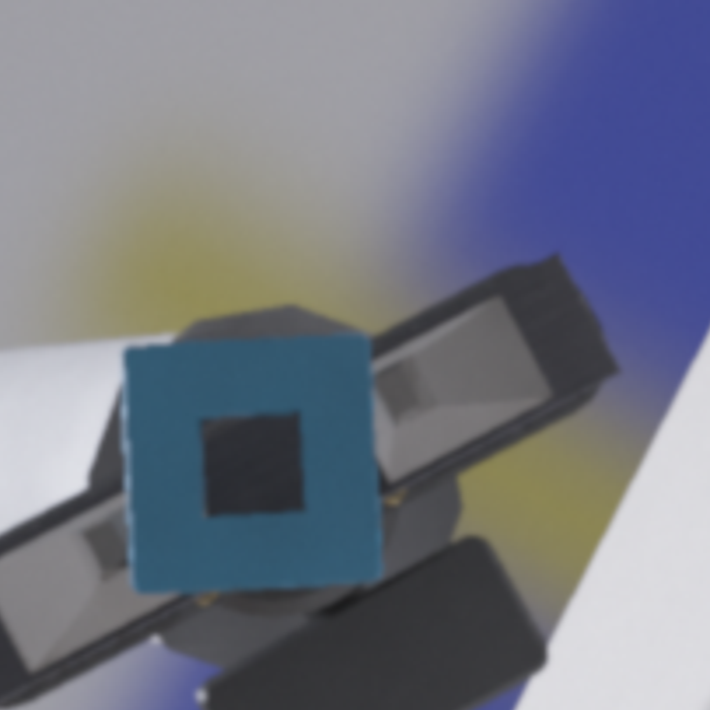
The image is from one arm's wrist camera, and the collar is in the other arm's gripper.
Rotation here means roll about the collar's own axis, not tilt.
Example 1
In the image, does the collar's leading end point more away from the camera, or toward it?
toward
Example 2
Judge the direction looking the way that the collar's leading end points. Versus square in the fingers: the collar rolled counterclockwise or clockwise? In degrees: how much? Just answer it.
25° counterclockwise
